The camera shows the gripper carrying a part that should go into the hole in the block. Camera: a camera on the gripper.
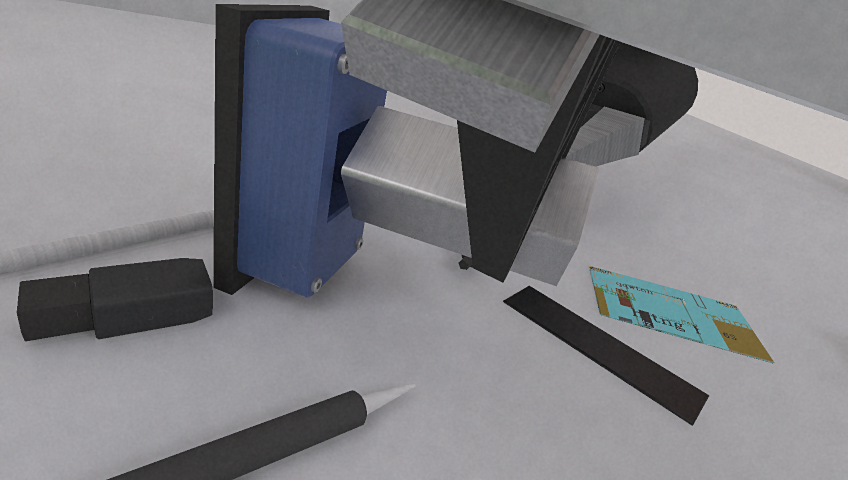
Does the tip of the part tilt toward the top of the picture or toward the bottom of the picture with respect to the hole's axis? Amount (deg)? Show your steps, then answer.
Tip at x=366, y=164
50 mm back along its center line: x=504, y=206
If it were straight, that would be at x=504, y=208
The difference has a component of 1.9 px toward the top of the picture
At about 3.07 px/mm, that's 1.9 / 3.07 = 0.6 mm
Its back end leans asin(0.6 / 50) = 1° that way, so its tip points toward the bottom of the picture
Answer: Down, 1°
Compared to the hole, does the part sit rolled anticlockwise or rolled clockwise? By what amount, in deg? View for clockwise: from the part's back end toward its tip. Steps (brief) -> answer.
Across its tip, its midline runs from x=347, y=197 to x=383, y=132
Matched to the hole, that would run from x=346, y=176 to x=382, y=153
So it's rolled about 35° anticlockwise
Answer: Anticlockwise, 35°
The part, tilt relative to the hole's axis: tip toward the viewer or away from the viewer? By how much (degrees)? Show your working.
If it were straight, the part would be seen about 70° from end-on
It's seen about 70° from end-on
Its back end leans 70 - 70 = 0°
Answer: 0°
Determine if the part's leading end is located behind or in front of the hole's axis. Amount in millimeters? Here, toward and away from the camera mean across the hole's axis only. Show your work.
Tip at x=366, y=164, hole at x=353, y=166
Gap along the axis ≈ 4.5 mm
Pushed straight in, it lands at x=354, y=160
Its miss has a component of 1.5 px toward the viewer
Scale that way ≈ 1.03 px/mm
Offset = 1.5 / 1.03 = 1.5 mm
Answer: In front, 1.5 mm
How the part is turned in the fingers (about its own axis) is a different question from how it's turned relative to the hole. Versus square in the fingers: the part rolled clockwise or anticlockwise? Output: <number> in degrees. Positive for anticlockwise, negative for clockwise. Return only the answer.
-1
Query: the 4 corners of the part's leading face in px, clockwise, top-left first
x=379, y=102, x=386, y=158, x=353, y=220, x=340, y=170
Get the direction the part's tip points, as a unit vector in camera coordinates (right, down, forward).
[-0.93, -0.31, 0.20]
